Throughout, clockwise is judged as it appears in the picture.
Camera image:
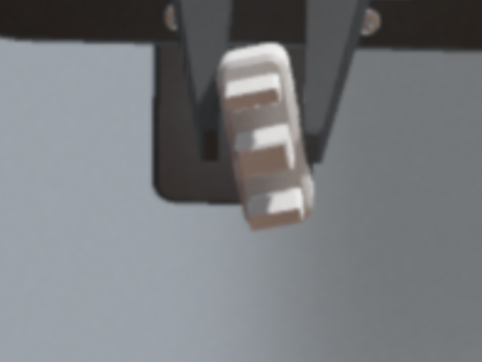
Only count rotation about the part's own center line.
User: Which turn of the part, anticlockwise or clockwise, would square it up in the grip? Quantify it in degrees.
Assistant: clockwise, 13°

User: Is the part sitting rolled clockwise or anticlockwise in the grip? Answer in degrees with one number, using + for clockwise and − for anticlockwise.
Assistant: -13
